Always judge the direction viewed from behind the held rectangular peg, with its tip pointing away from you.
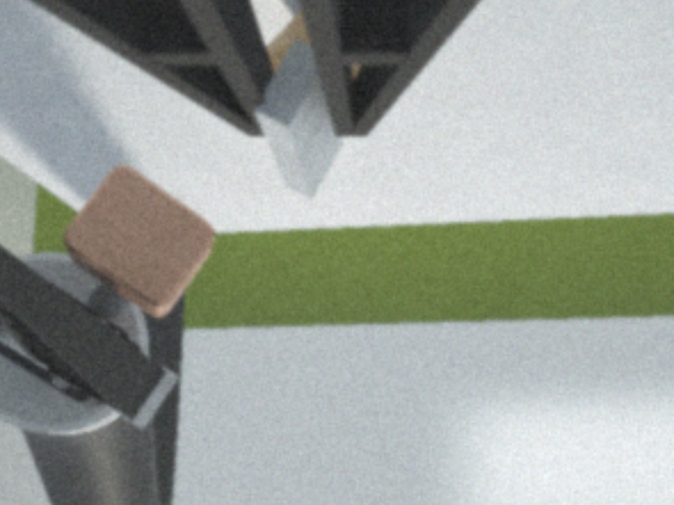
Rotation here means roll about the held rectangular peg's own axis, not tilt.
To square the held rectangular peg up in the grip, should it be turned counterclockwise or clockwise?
Counterclockwise
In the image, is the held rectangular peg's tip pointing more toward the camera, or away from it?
Away
